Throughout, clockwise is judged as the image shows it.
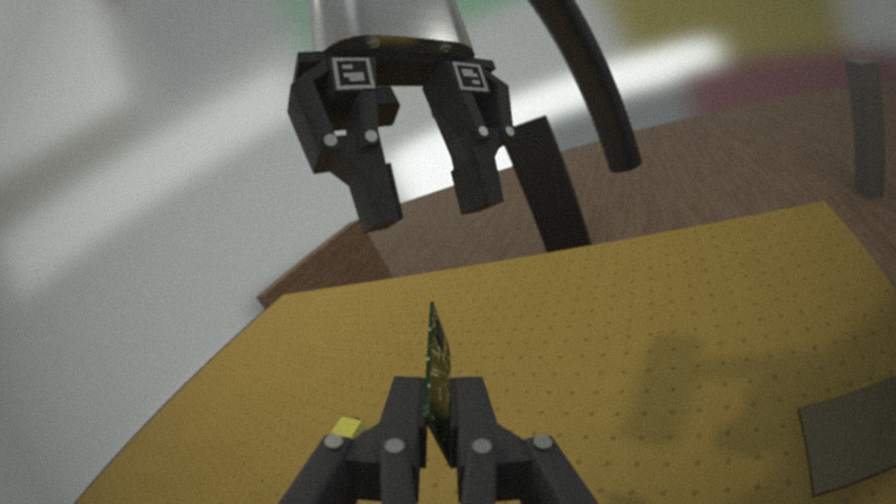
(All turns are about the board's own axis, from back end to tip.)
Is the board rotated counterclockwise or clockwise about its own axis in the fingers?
counterclockwise
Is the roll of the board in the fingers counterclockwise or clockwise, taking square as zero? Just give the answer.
counterclockwise
